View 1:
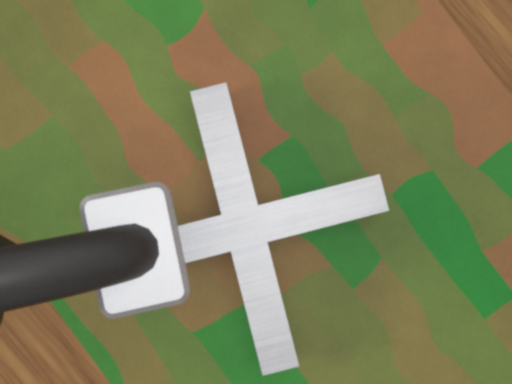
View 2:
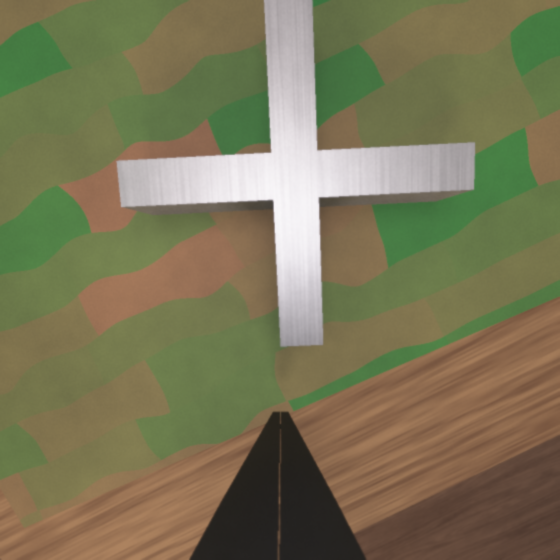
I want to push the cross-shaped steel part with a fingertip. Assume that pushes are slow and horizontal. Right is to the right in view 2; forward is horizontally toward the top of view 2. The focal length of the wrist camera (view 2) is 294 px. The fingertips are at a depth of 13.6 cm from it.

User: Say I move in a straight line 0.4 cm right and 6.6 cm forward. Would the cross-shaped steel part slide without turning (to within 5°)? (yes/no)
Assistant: yes

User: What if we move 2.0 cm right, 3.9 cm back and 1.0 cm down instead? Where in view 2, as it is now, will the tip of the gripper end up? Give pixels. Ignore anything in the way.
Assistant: [319, 481]

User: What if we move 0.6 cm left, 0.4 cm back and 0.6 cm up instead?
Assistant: [268, 436]

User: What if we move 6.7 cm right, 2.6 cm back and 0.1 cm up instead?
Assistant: [425, 475]

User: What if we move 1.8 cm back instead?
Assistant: [280, 455]

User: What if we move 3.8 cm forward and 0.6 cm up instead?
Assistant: [280, 344]
